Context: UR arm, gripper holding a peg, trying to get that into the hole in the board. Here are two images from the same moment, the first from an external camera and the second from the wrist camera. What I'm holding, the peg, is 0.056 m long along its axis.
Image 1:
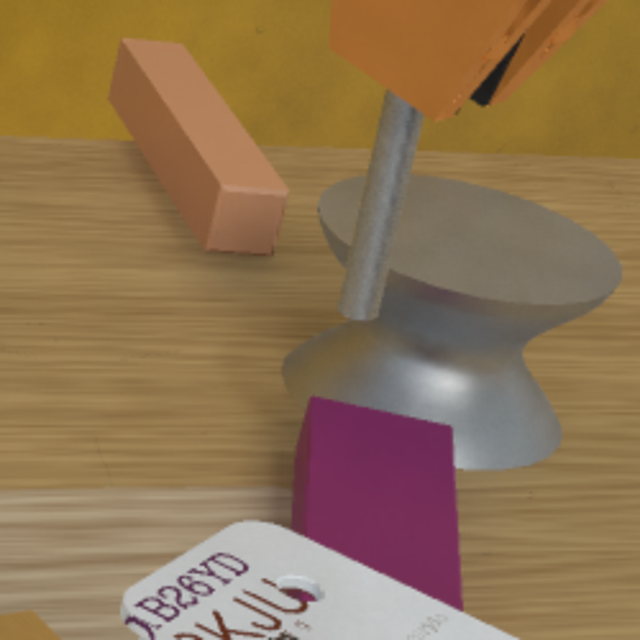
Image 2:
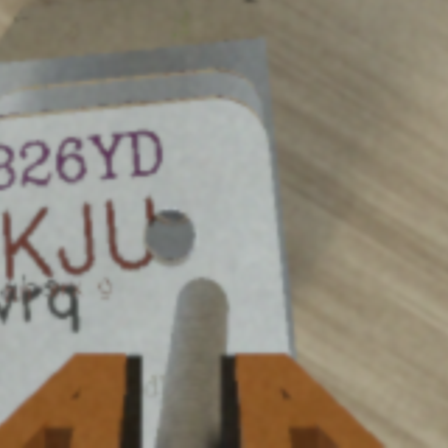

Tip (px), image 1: [357, 313]
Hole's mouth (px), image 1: [300, 588]
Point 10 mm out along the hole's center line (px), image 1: [320, 518]
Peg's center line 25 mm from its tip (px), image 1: [402, 113]
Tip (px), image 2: [202, 306]
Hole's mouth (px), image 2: [170, 237]
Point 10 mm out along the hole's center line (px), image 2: [167, 267]
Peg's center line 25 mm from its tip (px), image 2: [191, 416]
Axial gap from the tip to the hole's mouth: 34.7 mm
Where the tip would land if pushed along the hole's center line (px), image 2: [204, 193]
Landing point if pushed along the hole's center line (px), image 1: [288, 563]
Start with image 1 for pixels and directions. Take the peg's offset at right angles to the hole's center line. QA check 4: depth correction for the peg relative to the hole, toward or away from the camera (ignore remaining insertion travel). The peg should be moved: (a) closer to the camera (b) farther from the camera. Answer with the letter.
a
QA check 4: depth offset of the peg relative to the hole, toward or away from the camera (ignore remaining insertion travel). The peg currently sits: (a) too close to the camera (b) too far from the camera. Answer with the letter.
b
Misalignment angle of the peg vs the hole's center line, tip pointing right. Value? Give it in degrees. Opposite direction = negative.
+2
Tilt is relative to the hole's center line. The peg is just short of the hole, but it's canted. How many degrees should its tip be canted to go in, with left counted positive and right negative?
+2°
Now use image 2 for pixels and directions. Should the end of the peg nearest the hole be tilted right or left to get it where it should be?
left
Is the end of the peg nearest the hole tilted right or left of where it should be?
right
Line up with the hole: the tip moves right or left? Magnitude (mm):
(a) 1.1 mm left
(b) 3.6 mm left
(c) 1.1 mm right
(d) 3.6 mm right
b
